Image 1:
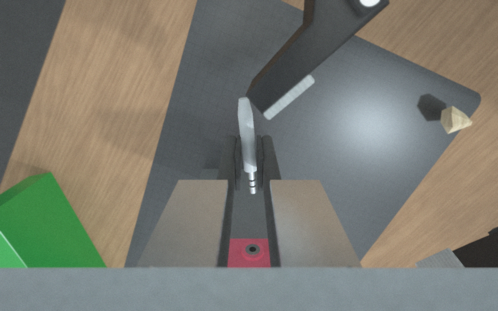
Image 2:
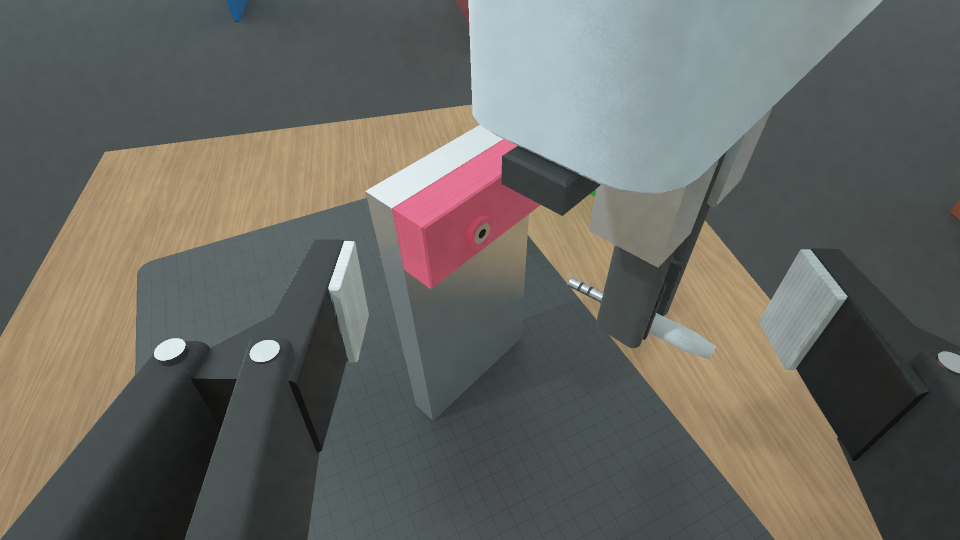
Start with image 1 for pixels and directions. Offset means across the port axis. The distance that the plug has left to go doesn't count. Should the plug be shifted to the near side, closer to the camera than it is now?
No

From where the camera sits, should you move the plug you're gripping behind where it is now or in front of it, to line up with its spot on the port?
Behind

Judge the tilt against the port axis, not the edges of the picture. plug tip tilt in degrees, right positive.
5

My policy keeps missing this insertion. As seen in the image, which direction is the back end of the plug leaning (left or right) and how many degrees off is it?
Left, 5 degrees
